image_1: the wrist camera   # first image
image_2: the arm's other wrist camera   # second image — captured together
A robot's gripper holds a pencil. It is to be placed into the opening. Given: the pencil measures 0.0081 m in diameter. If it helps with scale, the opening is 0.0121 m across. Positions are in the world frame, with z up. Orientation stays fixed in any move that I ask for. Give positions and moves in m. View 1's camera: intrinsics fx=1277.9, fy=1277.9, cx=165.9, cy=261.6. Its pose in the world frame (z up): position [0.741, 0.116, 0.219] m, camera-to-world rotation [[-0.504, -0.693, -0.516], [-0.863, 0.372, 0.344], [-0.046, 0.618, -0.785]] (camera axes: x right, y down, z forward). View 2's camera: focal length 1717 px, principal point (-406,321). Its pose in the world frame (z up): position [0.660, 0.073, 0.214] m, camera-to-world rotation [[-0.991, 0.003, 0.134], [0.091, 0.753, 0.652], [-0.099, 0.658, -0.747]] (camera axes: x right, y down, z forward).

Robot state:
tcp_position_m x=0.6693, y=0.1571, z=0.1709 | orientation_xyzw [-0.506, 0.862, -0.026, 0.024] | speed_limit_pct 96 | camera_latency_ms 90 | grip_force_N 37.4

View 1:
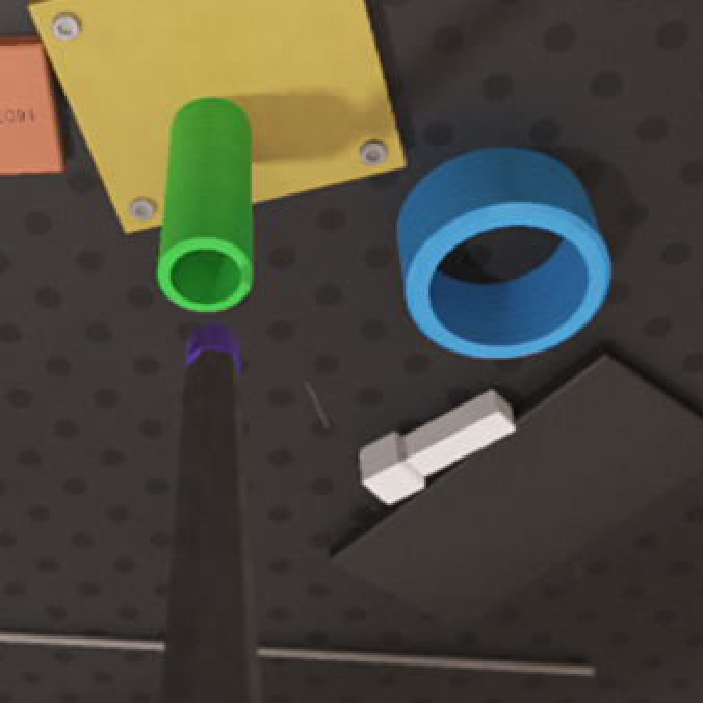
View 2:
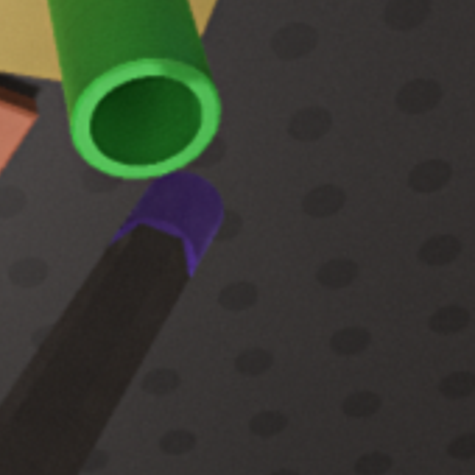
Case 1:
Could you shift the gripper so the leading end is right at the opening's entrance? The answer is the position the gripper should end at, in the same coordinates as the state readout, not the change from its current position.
x=0.6708, y=0.1580, z=0.1545
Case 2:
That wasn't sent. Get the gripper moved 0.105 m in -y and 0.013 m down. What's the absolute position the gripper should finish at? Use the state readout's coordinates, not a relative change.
x=0.6693, y=0.0521, z=0.1579
